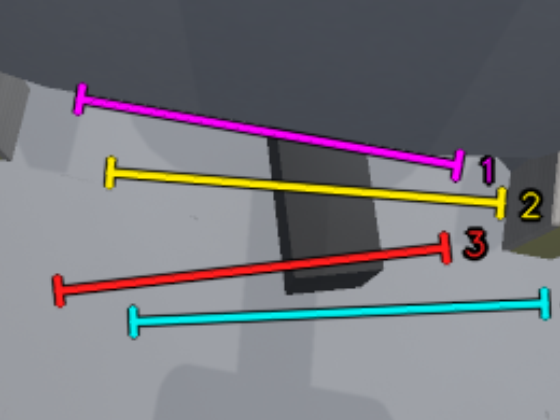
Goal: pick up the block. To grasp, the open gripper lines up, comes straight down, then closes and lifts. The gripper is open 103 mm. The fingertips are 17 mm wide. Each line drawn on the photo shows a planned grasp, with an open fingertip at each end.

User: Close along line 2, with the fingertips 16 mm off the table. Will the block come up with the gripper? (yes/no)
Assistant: yes
